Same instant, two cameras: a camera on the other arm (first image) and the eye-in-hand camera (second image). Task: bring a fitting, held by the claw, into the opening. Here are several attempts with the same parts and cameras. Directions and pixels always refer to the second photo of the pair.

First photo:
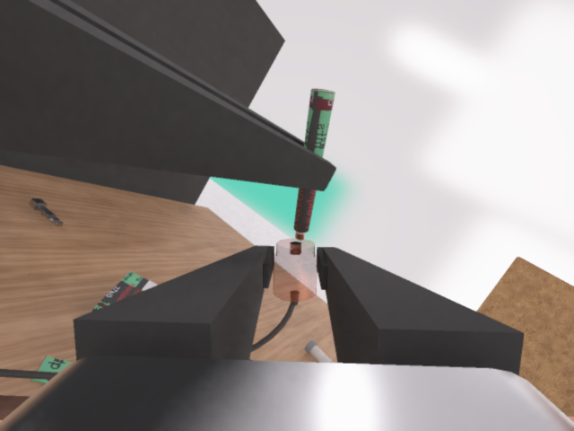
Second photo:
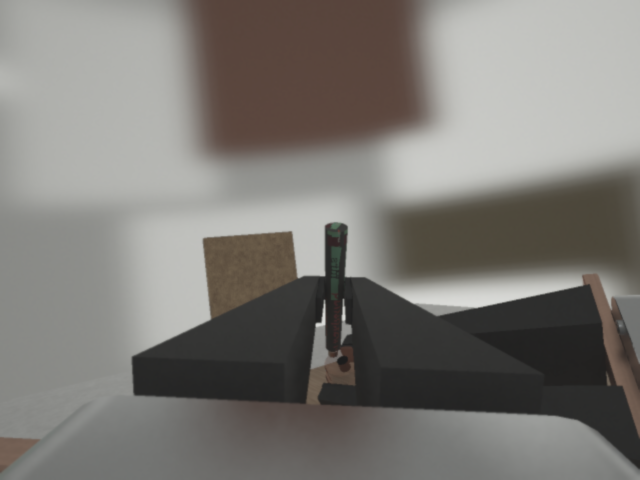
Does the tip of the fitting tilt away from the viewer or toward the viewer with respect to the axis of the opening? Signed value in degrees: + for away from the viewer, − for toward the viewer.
6
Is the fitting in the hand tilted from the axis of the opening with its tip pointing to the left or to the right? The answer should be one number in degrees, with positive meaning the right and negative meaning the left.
-18
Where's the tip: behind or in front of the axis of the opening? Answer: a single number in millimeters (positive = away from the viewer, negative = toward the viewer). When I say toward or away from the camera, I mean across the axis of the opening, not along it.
4.8
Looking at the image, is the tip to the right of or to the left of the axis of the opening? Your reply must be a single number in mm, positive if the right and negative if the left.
-3.0

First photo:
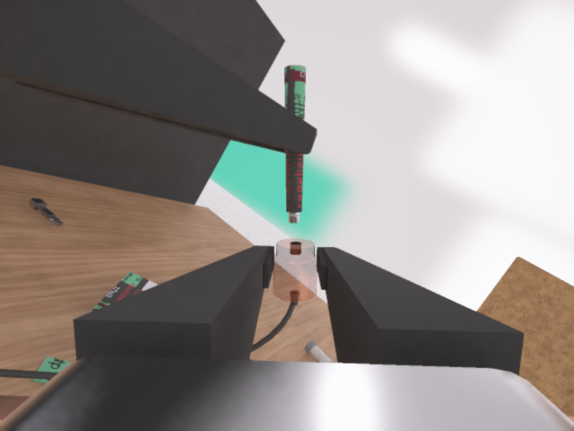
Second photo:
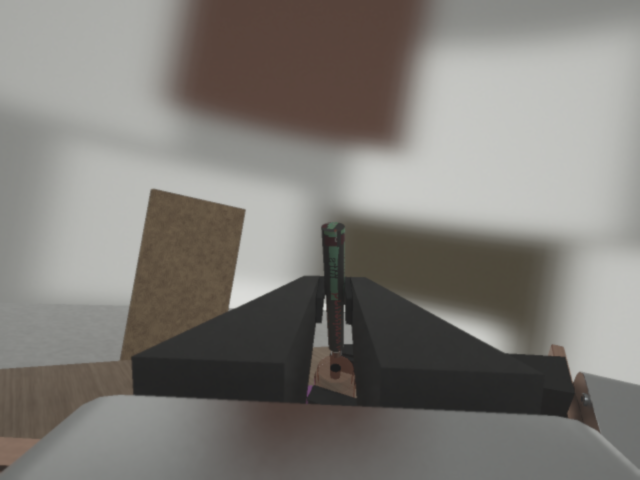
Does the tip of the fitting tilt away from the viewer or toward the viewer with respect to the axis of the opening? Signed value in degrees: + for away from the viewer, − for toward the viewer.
0
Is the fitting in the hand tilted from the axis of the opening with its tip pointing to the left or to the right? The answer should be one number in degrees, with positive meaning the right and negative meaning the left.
3
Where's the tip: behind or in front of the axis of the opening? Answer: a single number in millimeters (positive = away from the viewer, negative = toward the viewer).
-1.1
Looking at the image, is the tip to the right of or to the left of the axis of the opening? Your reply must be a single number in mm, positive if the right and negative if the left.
0.2

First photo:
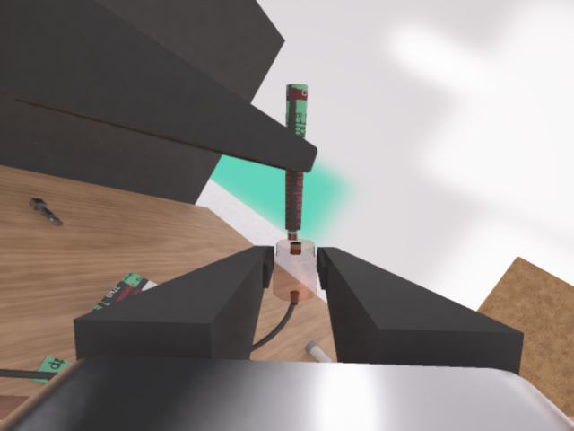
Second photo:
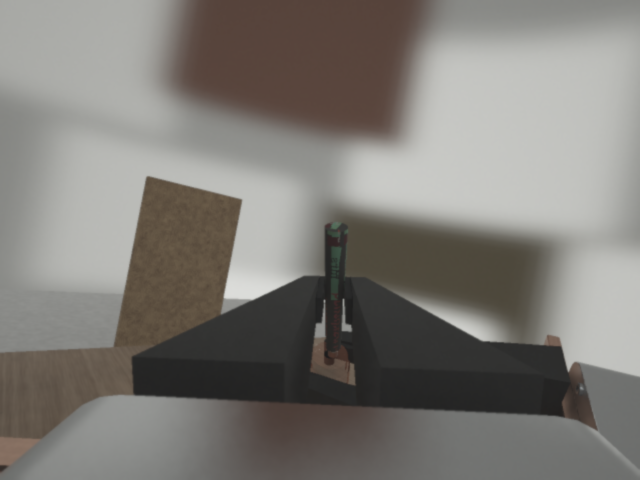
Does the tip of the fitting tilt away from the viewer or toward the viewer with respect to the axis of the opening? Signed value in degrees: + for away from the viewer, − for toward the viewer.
-1
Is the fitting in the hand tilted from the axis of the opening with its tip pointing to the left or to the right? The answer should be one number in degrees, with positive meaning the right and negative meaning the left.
1
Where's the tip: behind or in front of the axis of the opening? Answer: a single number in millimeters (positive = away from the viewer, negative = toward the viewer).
-2.1
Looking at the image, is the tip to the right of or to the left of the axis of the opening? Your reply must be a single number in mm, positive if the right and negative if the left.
1.6
